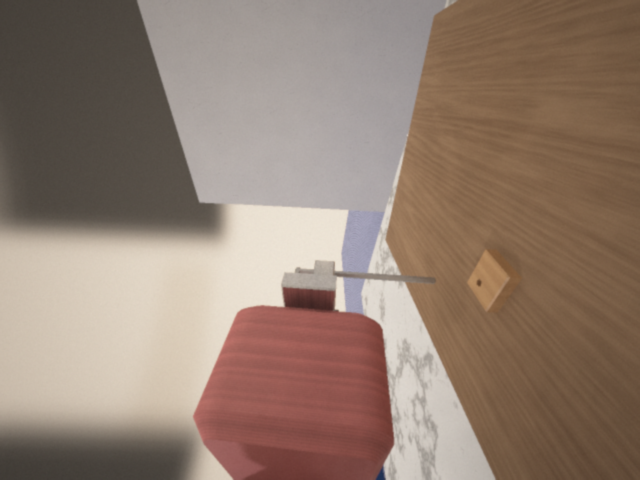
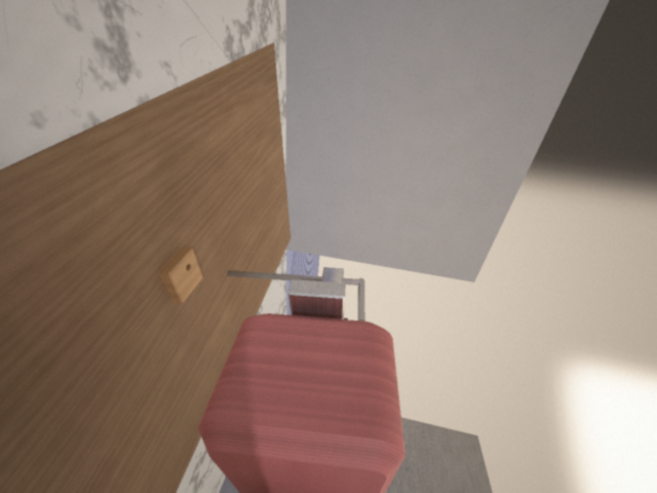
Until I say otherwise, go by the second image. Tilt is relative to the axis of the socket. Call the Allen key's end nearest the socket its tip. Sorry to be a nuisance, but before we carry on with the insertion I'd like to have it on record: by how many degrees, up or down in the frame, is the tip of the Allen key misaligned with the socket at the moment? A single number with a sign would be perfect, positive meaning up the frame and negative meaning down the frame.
-7°

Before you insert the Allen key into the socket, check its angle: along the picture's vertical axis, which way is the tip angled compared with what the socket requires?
Down

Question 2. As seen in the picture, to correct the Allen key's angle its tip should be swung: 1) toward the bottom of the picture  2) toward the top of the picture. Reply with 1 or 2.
2
